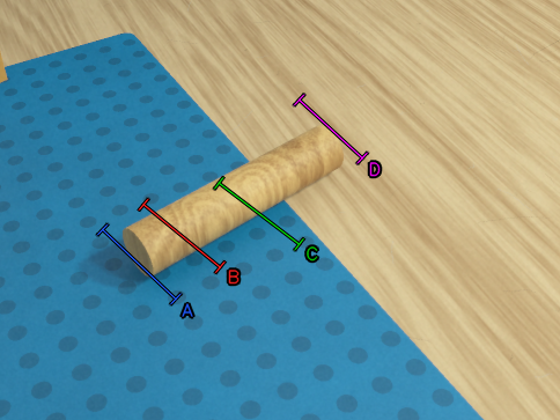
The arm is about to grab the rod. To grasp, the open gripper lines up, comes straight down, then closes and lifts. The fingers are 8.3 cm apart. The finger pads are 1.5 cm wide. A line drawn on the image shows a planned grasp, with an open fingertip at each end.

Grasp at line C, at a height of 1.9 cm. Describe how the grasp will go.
It's held firmly, and lifts cleanly.
